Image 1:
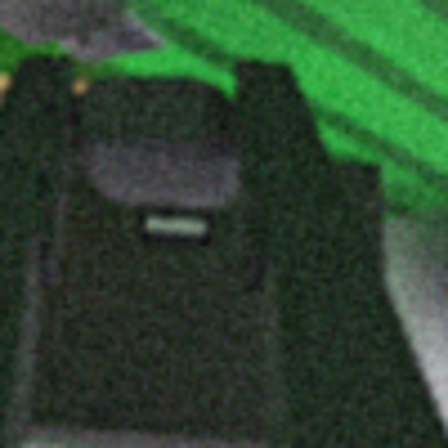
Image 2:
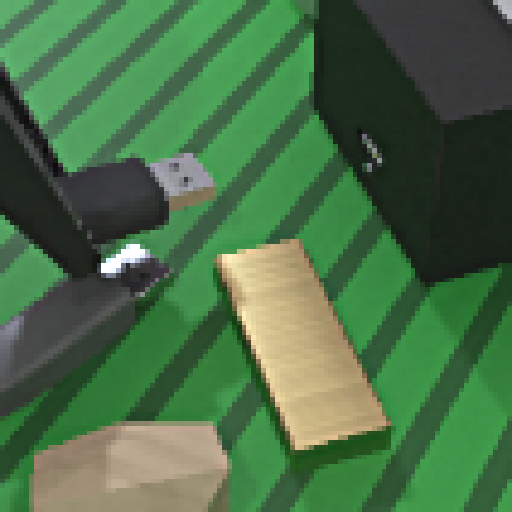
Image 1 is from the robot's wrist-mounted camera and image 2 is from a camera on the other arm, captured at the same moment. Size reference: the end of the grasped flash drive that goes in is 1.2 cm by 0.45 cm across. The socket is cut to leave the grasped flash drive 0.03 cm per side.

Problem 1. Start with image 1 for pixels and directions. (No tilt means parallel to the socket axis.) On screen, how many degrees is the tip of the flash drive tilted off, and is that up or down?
3°, up
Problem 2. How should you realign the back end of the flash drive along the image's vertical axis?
Tilt it up
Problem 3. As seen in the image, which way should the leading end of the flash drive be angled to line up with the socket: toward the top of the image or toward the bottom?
bottom
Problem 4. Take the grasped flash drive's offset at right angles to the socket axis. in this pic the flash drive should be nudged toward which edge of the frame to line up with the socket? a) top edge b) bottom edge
a
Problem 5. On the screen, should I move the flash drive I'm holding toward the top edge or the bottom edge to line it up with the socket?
top
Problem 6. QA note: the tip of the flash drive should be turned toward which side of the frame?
Left
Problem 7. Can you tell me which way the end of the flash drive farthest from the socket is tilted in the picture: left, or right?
Left
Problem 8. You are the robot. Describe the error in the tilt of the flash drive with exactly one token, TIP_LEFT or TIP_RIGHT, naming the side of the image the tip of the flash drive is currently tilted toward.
TIP_RIGHT
